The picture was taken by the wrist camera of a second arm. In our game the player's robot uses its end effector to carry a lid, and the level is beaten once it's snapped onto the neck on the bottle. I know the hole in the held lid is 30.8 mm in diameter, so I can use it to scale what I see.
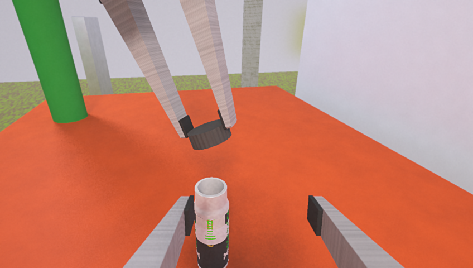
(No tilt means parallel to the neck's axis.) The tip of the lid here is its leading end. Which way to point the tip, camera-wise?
Away from the camera.
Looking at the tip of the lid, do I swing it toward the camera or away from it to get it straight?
Away
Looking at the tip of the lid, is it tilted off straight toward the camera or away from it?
Toward
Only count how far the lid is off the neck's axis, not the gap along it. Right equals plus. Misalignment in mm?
2.2 mm
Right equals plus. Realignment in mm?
-2.2 mm
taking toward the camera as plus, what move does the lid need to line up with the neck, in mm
+4.3 mm
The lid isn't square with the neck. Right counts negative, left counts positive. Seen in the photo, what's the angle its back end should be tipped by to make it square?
-18.7°
